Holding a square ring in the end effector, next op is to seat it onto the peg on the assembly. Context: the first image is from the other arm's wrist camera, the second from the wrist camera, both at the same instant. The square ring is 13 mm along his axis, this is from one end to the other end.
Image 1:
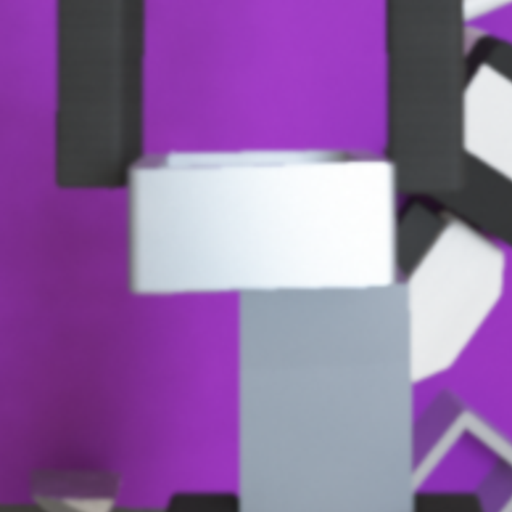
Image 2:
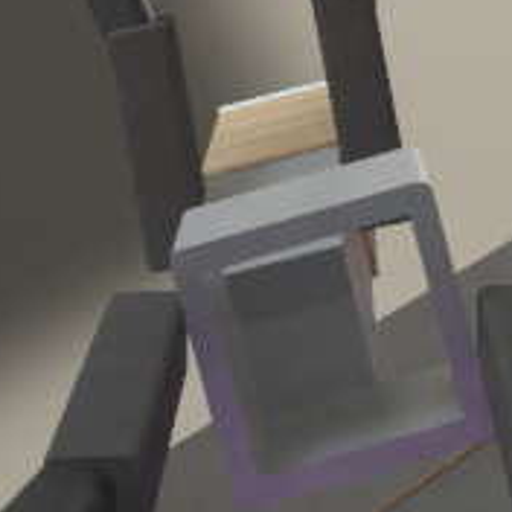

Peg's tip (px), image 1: [321, 271]
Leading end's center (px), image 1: [260, 269]
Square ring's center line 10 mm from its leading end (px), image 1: [259, 185]
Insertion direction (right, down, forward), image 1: [0.00, 1.00, -0.06]
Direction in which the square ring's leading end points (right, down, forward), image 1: [0.02, 1.00, -0.06]
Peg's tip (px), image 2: [280, 346]
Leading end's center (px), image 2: [332, 296]
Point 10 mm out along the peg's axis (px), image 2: [276, 387]
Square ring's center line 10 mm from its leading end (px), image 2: [333, 333]
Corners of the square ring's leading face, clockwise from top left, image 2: [179, 211], [419, 142], [484, 380], [245, 450]
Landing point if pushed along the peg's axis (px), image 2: [332, 292]
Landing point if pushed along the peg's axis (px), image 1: [260, 278]

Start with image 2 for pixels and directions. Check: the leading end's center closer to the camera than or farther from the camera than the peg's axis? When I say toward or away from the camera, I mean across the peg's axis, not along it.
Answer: Closer

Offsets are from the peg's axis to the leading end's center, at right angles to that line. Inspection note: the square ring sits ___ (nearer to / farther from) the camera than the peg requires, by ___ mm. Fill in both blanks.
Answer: Nearer to, 6.6 mm

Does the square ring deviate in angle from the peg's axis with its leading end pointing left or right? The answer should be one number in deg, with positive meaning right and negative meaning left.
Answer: -1

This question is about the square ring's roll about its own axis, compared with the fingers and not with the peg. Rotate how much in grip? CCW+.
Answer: -15°

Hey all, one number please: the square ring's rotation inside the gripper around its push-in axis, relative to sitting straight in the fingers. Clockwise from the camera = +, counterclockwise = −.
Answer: -15°

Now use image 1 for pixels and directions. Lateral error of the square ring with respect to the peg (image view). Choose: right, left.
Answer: Left

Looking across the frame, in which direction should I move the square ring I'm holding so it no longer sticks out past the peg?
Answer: To the right.

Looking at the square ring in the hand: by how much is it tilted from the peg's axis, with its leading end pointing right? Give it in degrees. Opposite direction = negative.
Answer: 1
